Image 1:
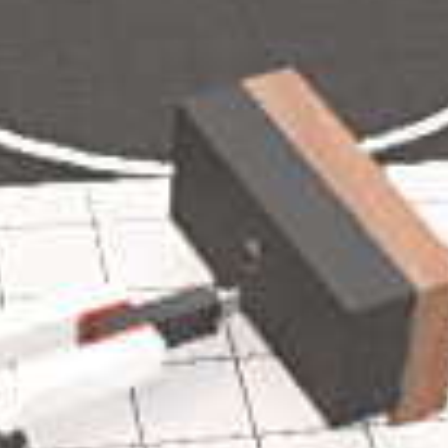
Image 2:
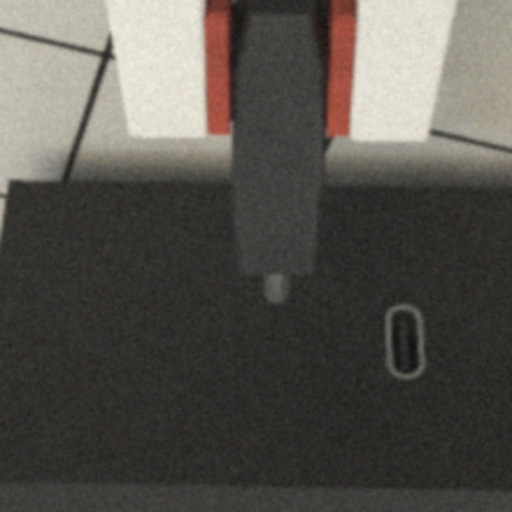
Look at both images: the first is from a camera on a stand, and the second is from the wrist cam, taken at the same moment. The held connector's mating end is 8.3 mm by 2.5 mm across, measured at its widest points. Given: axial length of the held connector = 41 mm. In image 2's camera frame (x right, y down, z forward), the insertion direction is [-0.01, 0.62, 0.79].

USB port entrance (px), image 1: [251, 254]
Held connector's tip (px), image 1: [237, 301]
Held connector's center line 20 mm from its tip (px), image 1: [168, 322]
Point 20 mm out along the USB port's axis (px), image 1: [184, 274]
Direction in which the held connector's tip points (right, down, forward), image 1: [0.85, -0.24, 0.47]
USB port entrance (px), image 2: [404, 341]
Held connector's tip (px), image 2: [276, 272]
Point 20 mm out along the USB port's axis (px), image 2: [420, 230]
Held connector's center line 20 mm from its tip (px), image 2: [278, 146]
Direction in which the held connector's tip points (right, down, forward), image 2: [-0.01, 0.62, 0.79]
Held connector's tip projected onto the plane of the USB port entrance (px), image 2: [275, 336]
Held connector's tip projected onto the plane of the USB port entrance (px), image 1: [278, 288]
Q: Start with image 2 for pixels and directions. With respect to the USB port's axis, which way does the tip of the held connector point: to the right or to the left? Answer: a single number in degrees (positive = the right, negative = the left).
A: 0
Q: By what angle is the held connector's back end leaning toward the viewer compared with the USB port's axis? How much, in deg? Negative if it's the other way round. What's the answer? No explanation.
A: 0
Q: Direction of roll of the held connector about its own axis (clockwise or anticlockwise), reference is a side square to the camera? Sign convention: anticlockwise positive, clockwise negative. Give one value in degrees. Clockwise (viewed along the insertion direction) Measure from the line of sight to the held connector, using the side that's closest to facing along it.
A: 0
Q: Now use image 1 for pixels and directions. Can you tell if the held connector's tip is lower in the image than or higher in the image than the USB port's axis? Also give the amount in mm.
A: 10.7 mm lower
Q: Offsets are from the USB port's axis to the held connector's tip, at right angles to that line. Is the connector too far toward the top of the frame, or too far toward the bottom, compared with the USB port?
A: Too far toward the bottom
